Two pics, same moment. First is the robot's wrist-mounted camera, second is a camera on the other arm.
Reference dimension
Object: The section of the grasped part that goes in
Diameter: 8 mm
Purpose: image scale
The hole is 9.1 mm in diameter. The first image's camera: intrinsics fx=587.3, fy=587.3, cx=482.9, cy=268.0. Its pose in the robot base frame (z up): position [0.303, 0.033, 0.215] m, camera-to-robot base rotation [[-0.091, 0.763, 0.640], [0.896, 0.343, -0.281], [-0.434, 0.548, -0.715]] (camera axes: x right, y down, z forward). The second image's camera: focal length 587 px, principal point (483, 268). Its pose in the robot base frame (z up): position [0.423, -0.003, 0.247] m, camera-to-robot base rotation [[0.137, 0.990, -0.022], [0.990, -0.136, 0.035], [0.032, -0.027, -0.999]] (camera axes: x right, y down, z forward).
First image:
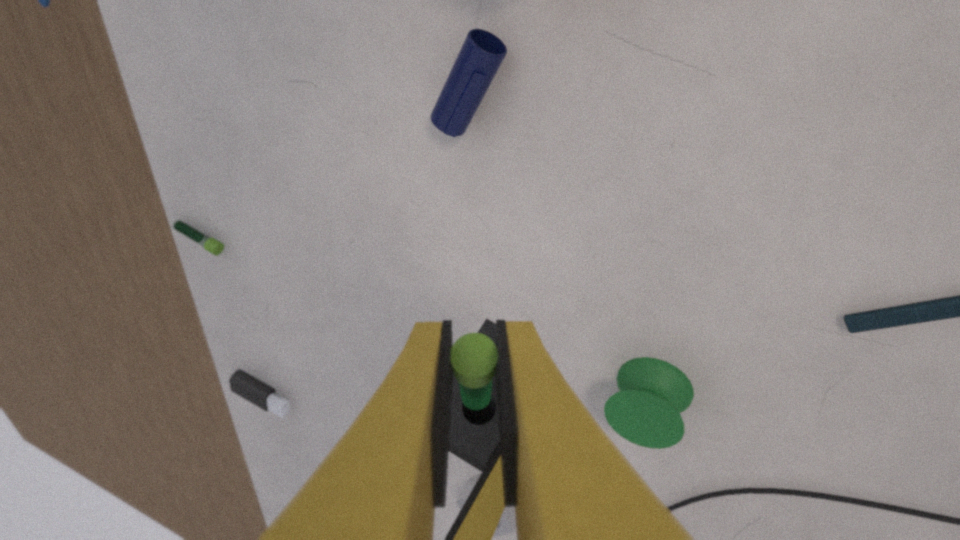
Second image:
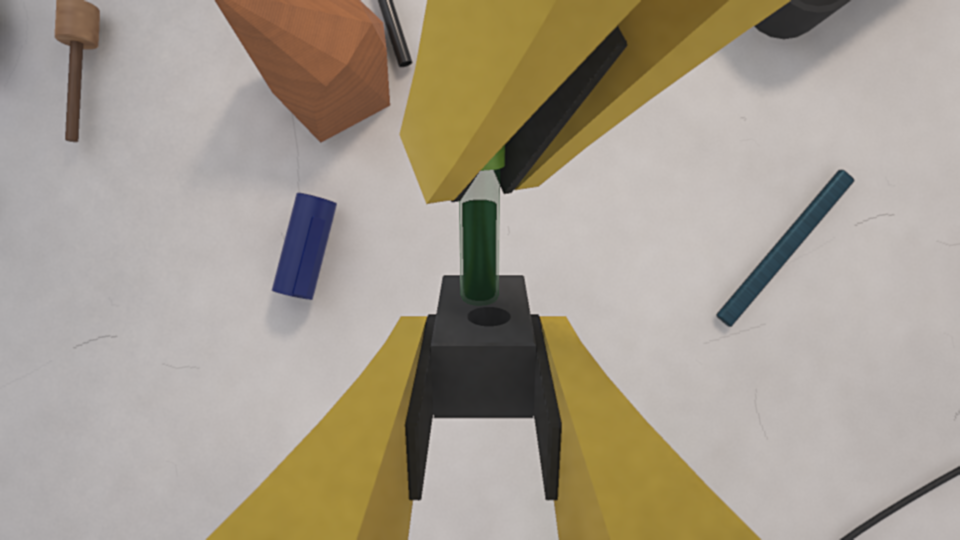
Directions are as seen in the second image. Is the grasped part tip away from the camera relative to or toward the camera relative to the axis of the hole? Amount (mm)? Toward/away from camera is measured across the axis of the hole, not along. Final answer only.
Away, 1.7 mm
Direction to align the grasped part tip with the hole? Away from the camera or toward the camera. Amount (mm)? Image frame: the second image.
Toward, 1.7 mm
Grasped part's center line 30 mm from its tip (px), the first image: (474, 363)
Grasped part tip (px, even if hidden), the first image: (476, 395)
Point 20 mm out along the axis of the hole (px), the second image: (489, 224)
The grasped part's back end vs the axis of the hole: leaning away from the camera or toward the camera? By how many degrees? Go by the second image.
Toward, 2°
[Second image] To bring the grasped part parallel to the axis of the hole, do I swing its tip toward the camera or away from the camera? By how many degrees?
Toward, 2°
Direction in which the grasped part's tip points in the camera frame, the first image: [0.00, 0.42, 0.91]
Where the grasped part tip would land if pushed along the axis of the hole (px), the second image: (479, 312)
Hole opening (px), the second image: (488, 316)
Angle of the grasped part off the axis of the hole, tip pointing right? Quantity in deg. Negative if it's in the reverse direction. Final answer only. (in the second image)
0
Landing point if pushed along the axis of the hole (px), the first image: (476, 398)
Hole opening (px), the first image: (479, 407)
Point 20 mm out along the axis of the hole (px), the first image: (479, 388)
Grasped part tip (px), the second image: (479, 298)
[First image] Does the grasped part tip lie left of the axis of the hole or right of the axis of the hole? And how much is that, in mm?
Left, 0.8 mm
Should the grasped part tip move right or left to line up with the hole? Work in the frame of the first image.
Right
